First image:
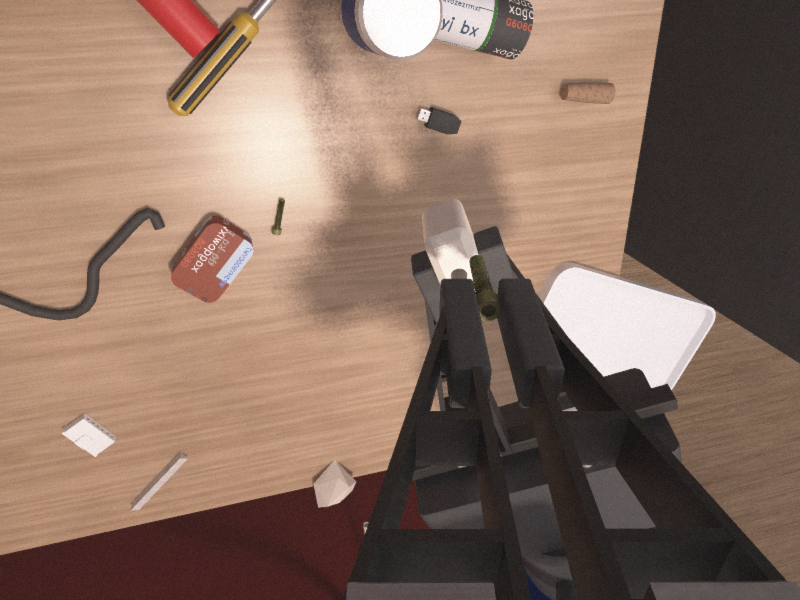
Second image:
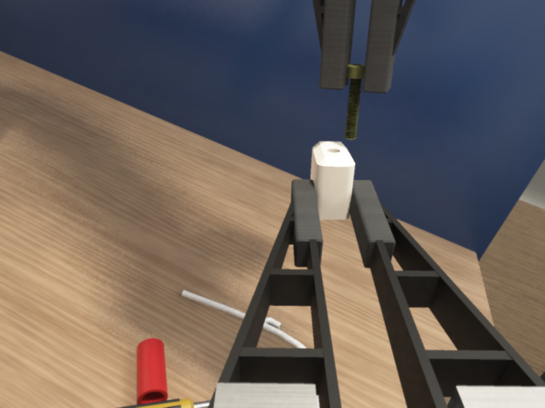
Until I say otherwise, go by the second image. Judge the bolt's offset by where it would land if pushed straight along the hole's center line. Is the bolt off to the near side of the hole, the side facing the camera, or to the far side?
far

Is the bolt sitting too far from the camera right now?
Yes

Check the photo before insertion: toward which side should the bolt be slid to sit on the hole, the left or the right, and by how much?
The left, 5.0 mm

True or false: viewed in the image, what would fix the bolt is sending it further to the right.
False

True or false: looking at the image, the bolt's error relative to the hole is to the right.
True
